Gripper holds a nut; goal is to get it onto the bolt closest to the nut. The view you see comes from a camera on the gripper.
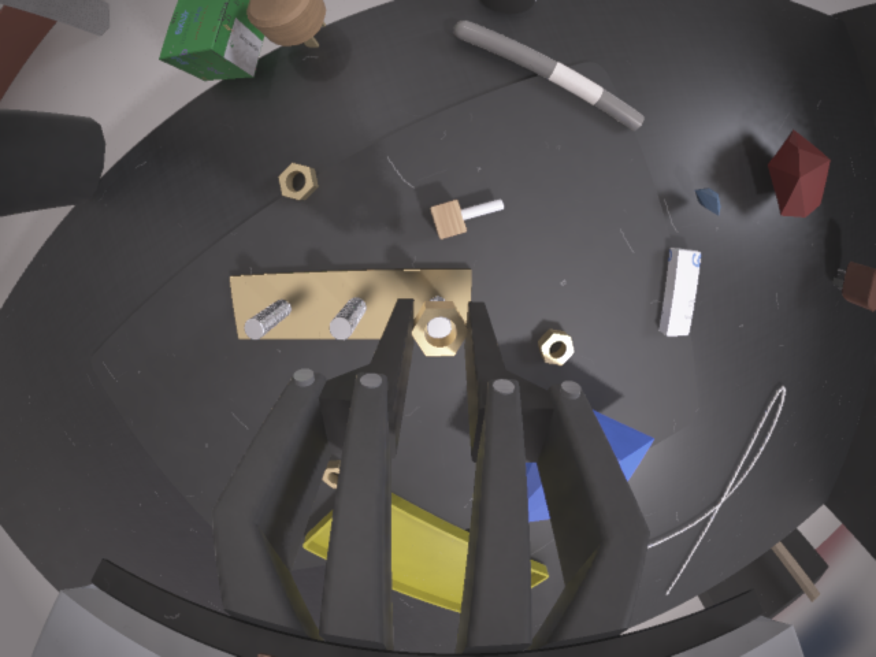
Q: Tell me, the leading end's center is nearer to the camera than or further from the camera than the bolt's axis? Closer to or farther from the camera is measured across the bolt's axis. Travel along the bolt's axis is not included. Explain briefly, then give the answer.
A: Leading end at (438, 323), bolt at (439, 328)
Gap along the axis ≈ 18.5 mm
Pushed straight on, it lands at (437, 309)
Its miss has a component of 19.5 px nearer to the camera
Scale that way ≈ 2.44 px/mm
Offset = 19.5 / 2.44 = 8.0 mm
Final answer: nearer
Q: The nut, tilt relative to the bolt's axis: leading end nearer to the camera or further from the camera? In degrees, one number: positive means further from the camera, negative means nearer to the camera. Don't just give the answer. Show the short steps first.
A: Leading end at (438, 323)
10 mm back along its center line: (440, 334)
If it were straight, that would be at (439, 333)
The difference has a component of 1.2 px further from the camera
At about 3.01 px/mm, that's 1.2 / 3.01 = 0.4 mm
Its tail end leans asin(0.4 / 10) = 2° that way, so its leading end points nearer to the camera
Final answer: -2
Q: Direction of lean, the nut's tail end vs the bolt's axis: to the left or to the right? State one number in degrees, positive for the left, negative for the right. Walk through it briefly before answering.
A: Leading end at (438, 323)
10 mm back along its center line: (440, 334)
If it were straight, that would be at (439, 333)
The difference has a component of 1.4 px to the right
At about 3.19 px/mm, that's 1.4 / 3.19 = 0.4 mm
Its tail end leans asin(0.4 / 10) = 2° that way, so its leading end points to the left
Final answer: -2
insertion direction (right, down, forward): [-0.02, -0.32, 0.95]
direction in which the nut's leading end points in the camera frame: [-0.07, -0.35, 0.93]
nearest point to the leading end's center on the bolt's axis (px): (440, 345)
